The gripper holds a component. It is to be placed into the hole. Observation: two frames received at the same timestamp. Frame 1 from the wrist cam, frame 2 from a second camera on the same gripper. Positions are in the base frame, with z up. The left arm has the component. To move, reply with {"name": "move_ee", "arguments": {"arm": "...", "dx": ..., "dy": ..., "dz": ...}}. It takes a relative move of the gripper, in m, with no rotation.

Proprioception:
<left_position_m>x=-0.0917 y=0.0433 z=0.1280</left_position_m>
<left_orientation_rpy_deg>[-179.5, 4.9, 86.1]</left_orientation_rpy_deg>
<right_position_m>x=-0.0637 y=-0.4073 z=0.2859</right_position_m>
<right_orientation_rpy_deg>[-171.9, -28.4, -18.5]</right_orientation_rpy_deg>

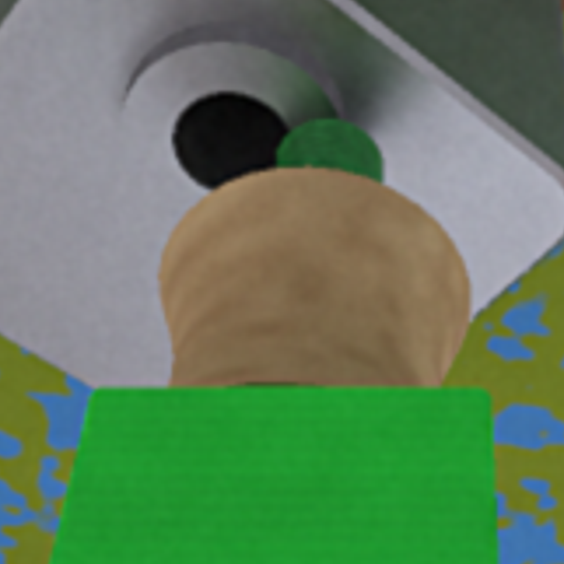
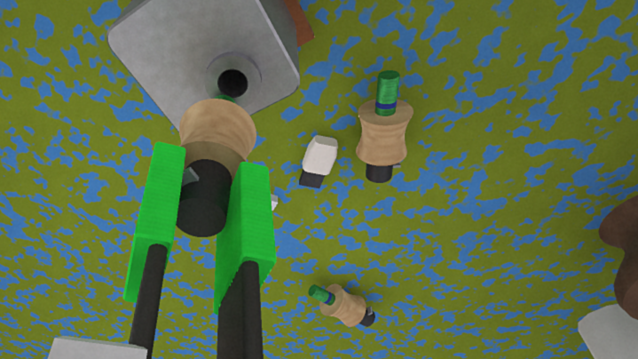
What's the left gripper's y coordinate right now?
0.0433
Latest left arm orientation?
[-179.5, 4.9, 86.1]
